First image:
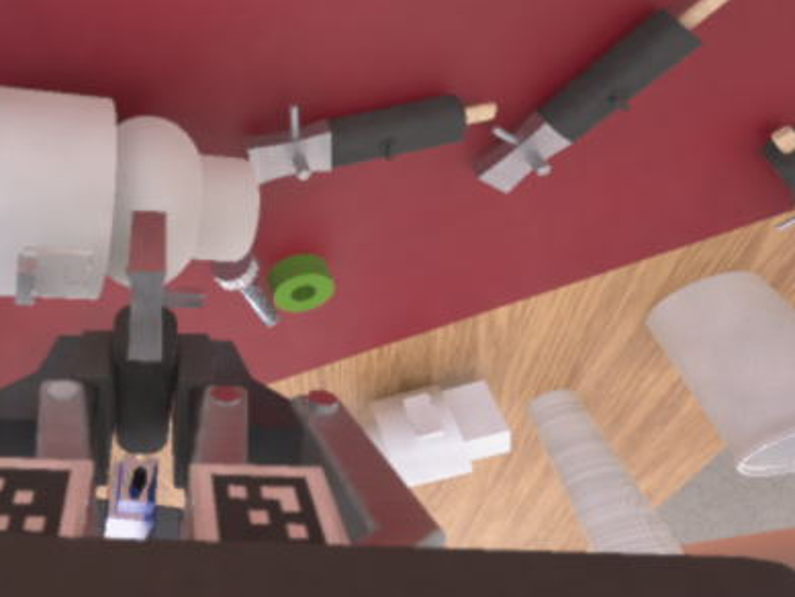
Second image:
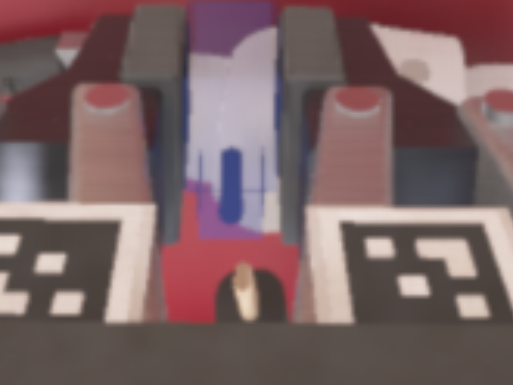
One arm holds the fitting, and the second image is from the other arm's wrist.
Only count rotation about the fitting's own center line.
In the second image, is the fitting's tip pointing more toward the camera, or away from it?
Toward
